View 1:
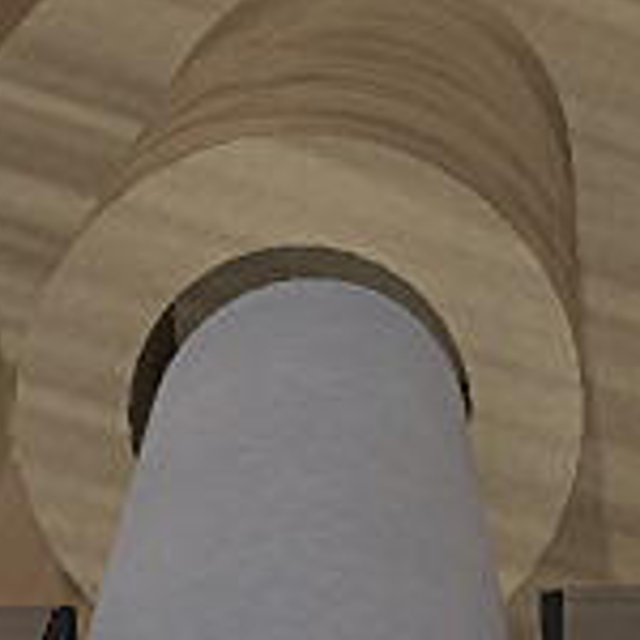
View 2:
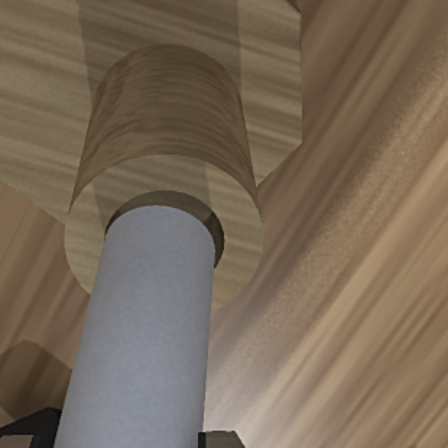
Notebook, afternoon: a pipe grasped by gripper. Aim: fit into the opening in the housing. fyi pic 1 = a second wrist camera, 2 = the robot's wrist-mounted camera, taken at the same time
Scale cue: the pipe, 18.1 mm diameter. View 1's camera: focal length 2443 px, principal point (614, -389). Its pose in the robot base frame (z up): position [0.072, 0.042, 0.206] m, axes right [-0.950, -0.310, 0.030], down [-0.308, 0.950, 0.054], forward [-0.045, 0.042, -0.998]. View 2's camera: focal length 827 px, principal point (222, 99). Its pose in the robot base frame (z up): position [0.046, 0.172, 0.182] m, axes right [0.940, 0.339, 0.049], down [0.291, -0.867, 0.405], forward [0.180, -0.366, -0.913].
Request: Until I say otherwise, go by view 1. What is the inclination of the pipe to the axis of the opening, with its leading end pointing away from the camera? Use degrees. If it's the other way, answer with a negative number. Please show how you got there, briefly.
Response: If it were straight, the pipe would be seen about 22° from end-on
It's seen about 15° from end-on
Its back end leans 22 - 15 = 7° closer to the camera, so its leading end points farther from the camera
So: 7
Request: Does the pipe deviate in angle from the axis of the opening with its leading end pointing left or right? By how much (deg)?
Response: left, 3 deg
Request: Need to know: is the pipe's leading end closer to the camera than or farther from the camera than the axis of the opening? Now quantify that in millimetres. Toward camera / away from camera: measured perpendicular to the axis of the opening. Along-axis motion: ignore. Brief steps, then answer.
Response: View 1: leading end at (308, 438), opening at (300, 412)
View 2: leading end at (159, 249), opening at (164, 242)
Let g be the gap along the axis, d the offset away from view 1's camera, and s the offset to the right in view 1
s ≈ 0.9 mm
In view 1 it looks 1.3 mm out along the axis: 0.37 g + 0.93 d - 0.01 s = 1.3
In view 2 it looks 1.2 mm out along the axis: 0.55 g - 0.81 d - 0.19 s = 1.2
Solving: g = 2.9 mm, d = 0.3 mm
So: farther, 0.3 mm
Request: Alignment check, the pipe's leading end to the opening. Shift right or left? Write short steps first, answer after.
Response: Leading end at (308, 438), opening at (300, 412)
Gap along the axis ≈ 2.8 mm
Pushed straight in, it lands at (313, 420)
Its miss has a component of 14.7 px right
Scale that way ≈ 17.17 px/mm
Offset = 14.7 / 17.17 = 0.9 mm
So: left
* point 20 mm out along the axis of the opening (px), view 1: (260, 565)
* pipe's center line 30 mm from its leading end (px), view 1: (301, 622)
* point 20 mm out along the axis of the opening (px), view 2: (162, 320)
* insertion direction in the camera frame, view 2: [-0.05, -0.41, 0.91]
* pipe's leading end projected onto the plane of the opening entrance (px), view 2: (159, 240)
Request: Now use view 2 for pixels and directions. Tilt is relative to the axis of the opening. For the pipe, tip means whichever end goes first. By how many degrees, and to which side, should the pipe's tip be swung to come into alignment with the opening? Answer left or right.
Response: 5 degrees, left
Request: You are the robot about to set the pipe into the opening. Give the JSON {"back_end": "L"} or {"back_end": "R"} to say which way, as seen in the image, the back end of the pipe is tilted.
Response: {"back_end": "L"}
